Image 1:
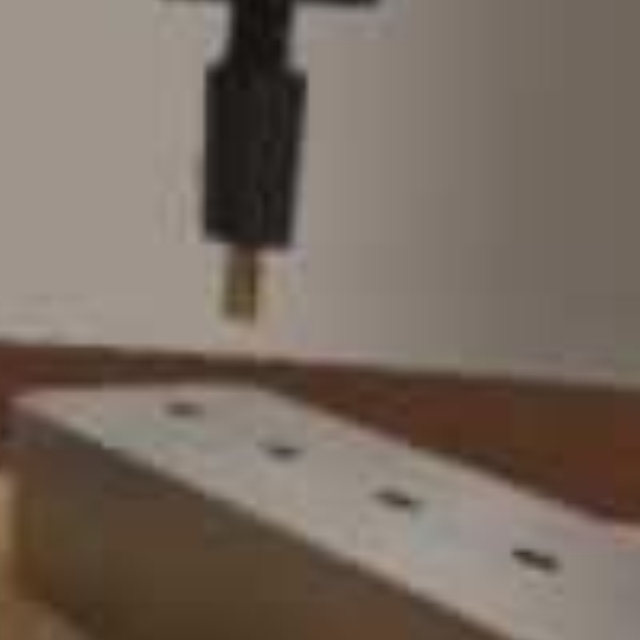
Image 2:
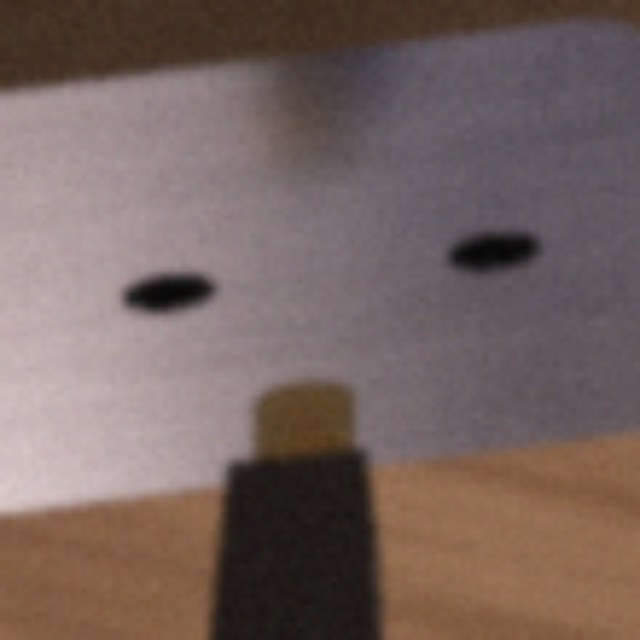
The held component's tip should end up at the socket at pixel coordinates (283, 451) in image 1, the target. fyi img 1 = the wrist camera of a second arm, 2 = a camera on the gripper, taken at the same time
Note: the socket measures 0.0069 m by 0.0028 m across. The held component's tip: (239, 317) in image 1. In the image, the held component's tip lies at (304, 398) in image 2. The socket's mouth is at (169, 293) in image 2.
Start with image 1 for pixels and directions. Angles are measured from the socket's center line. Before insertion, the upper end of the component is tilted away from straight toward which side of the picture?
Right
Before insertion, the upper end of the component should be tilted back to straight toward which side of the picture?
Left
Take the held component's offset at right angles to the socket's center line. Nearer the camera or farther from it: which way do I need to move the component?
Nearer the camera.
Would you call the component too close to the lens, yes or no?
No
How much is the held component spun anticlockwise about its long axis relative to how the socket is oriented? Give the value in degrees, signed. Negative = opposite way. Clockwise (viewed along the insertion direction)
0
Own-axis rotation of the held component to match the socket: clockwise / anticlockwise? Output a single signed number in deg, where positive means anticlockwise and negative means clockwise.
0
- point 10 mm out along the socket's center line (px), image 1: (287, 351)
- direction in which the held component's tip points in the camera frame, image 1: [-0.05, 0.94, 0.34]
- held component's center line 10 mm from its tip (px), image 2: (301, 533)
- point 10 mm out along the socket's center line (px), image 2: (159, 402)
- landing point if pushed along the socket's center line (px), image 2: (303, 268)
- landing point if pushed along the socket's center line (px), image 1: (235, 433)
